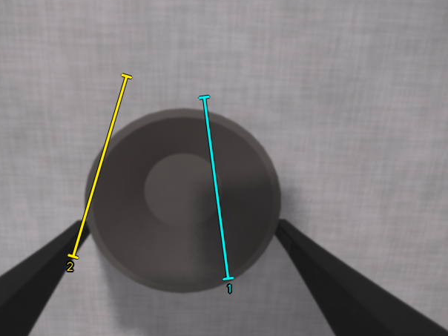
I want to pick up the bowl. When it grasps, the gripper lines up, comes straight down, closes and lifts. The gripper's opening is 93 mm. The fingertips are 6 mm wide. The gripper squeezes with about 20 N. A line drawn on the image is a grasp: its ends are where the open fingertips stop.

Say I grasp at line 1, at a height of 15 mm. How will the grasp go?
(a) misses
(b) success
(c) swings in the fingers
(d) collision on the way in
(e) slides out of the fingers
b
